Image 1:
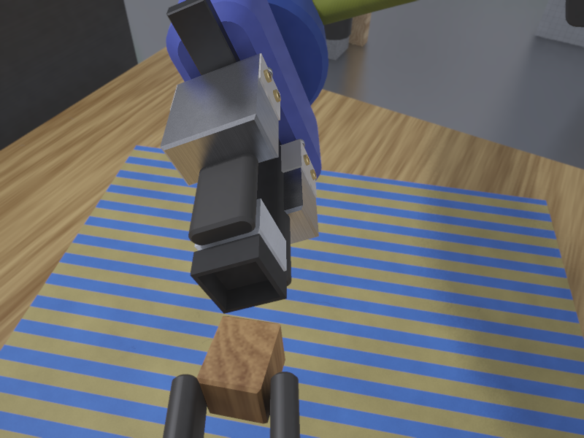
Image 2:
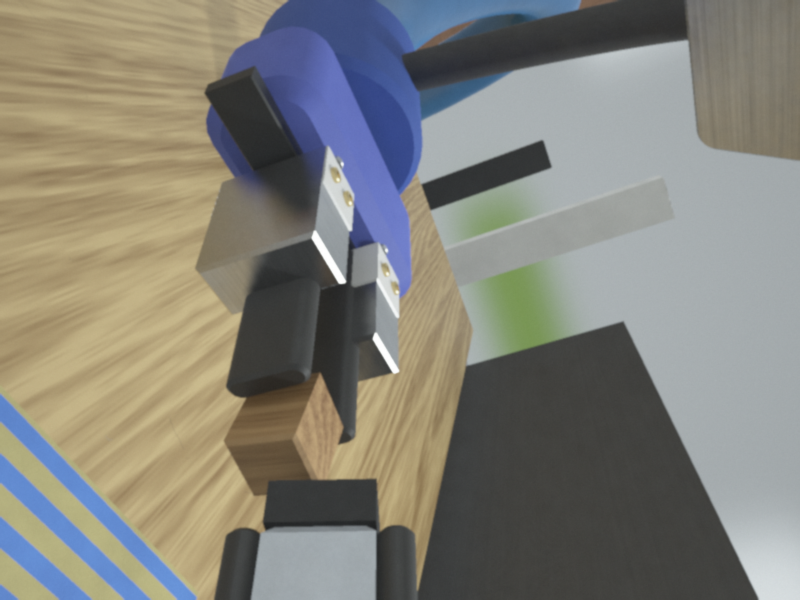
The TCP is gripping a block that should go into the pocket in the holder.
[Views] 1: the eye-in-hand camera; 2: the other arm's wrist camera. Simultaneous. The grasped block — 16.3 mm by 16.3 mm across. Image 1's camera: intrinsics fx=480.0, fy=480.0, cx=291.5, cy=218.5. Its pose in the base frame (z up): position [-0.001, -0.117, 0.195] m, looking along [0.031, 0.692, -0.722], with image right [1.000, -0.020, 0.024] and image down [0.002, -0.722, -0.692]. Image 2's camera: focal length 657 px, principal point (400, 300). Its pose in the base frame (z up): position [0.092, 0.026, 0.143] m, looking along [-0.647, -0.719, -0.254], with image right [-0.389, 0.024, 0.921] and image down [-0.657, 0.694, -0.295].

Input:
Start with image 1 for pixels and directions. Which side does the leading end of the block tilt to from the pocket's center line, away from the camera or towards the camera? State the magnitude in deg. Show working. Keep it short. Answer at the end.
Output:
If it were straight, the block would be seen about 59° from end-on
It's seen about 57° from end-on
Its rear end leans 59 - 57 = 2° towards the camera, so its leading end points away from the camera
Answer: Away, 2°
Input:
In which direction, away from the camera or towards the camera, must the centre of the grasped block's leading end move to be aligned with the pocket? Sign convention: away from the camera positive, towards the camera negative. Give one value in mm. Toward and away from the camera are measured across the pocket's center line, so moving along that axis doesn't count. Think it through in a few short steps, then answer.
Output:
Image 1: leading end at (255, 335), pocket at (240, 287)
Image 2: leading end at (272, 468), pocket at (327, 506)
Let g be the gap along the axis, d the offset away from image 1's camera, and s the offset to the right in image 1
s ≈ 5.1 mm
In image 1 it looks 13.2 mm out along the axis: 0.81 g + 0.59 d - 0.01 s = 13.2
In image 2 it looks 6.9 mm out along the axis: 0.88 g - 0.26 d + 0.4 s = 6.9
Solving: g = 8.6 mm, d = 10.6 mm
Answer: -10.6
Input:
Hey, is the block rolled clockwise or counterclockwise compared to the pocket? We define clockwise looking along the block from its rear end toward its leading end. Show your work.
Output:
Across its leading end, its midline runs from (231, 332) to (280, 339)
Matched to the pocket, that would run from (233, 336) to (279, 335)
So it's rolled about 16° clockwise
Answer: Clockwise
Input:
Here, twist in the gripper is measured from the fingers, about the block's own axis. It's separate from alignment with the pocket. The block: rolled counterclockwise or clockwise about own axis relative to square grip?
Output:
Counterclockwise
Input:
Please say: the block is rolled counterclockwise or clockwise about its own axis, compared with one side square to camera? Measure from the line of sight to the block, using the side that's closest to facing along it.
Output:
Counterclockwise
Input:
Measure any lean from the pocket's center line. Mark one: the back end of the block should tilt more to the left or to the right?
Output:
right
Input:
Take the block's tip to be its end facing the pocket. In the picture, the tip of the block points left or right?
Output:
right
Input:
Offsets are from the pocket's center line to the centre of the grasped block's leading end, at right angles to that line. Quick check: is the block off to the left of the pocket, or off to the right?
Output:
It's off to the right.
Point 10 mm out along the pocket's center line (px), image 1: (237, 318)
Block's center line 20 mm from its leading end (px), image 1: (233, 401)
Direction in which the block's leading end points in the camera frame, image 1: [0.23, -0.64, 0.73]
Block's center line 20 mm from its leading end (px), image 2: (299, 404)
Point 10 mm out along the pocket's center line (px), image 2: (330, 461)
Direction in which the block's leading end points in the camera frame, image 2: [-0.15, 0.53, -0.83]
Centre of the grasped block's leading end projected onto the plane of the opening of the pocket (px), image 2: (267, 507)
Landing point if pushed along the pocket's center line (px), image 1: (256, 309)
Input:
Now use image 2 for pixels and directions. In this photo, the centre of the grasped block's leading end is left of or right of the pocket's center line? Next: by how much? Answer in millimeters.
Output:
Left, 11.6 mm
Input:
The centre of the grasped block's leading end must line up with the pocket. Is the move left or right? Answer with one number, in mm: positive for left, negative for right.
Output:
-11.6
